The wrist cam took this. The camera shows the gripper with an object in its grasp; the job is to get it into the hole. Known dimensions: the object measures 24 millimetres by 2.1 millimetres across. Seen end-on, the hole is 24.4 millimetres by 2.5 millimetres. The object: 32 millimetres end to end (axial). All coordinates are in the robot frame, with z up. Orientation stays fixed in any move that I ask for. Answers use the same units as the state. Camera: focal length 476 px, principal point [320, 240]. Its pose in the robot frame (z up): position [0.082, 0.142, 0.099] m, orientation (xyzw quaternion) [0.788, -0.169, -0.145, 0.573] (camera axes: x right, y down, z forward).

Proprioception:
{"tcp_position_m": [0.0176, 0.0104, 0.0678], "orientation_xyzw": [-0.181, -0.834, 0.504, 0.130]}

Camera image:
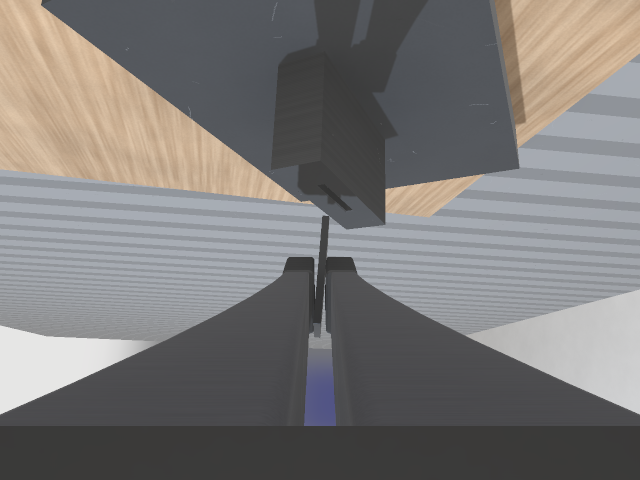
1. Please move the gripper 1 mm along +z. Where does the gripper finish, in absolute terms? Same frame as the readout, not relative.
[0.0176, 0.0104, 0.0688]
